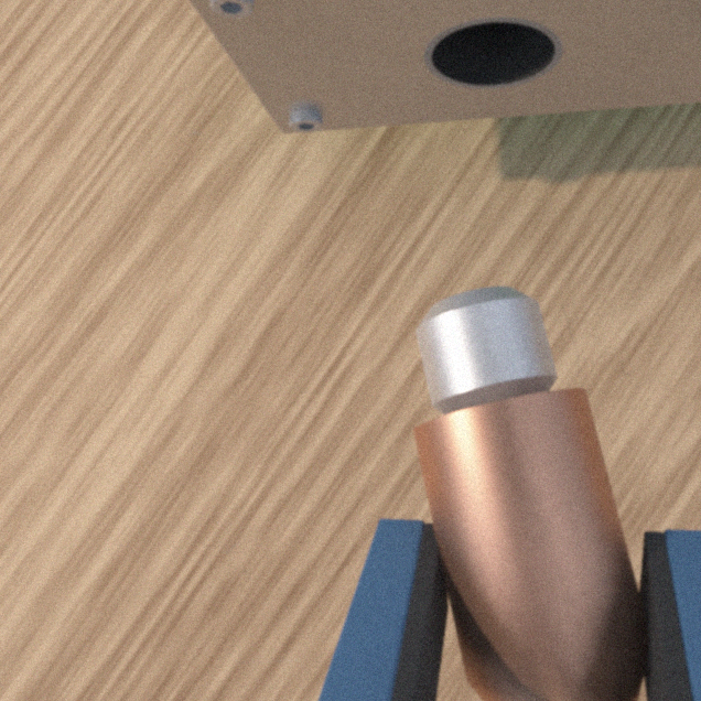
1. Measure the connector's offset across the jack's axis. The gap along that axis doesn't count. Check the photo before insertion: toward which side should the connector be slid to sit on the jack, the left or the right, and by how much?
The right, 4 mm

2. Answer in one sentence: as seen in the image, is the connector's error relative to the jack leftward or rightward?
Its error is leftward.

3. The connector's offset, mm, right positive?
-4 mm

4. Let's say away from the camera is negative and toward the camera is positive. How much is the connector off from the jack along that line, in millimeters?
-3 mm

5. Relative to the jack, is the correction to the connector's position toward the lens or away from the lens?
Toward the lens

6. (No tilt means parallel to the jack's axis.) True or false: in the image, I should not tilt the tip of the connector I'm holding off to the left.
True
